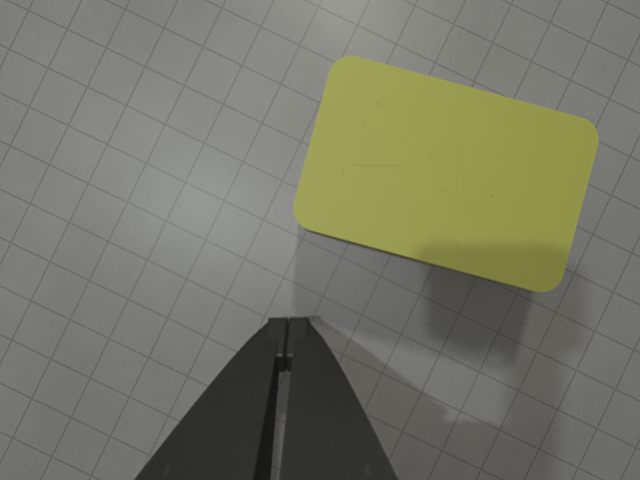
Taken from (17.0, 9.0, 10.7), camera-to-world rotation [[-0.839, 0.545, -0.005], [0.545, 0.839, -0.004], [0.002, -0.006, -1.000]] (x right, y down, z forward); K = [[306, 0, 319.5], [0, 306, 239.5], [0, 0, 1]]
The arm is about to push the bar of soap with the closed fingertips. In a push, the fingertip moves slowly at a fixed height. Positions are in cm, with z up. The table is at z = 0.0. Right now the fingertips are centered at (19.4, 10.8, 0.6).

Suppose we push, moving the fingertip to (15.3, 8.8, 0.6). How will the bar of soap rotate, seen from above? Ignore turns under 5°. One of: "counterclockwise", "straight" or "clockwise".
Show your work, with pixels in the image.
The push goes from (289, 325) to (356, 207).
In the image, it goes mostly up.
The center of mass is at (431, 181). Projected to the push's height, it's at (424, 185).
The push's line passes left of the center of mass.
Pushing up, left of the center of mass, turns it clockwise.
Answer: clockwise

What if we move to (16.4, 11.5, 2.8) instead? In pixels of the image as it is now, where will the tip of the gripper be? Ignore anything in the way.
(390, 306)
